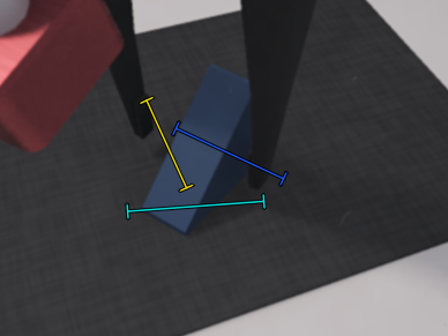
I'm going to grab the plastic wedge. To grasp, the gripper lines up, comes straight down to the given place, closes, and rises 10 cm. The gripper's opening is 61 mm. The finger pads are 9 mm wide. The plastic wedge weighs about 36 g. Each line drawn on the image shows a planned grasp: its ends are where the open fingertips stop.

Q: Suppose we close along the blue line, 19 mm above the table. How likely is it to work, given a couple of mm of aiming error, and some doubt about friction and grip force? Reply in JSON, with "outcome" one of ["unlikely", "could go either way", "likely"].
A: {"outcome": "likely"}
